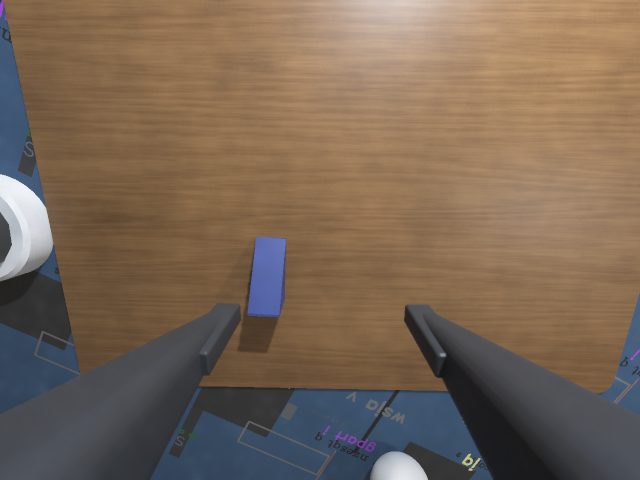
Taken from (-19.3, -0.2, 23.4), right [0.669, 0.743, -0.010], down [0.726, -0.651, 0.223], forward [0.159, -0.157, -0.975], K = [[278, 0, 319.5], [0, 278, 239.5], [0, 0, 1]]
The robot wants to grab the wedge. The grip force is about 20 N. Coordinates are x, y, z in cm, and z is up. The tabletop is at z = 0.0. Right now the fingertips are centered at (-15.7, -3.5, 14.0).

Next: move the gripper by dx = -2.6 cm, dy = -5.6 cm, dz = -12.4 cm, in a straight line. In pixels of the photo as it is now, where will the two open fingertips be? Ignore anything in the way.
(214, 260) and (287, 261)

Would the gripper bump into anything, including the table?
No

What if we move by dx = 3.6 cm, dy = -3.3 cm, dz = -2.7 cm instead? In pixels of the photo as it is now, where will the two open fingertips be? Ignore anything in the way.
(262, 376) and (381, 377)

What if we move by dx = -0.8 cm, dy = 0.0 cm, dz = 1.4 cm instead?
(209, 314) and (400, 315)

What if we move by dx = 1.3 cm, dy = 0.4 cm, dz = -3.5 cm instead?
(284, 291) and (405, 292)

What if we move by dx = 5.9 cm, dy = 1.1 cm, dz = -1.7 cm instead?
(361, 367) and (493, 368)
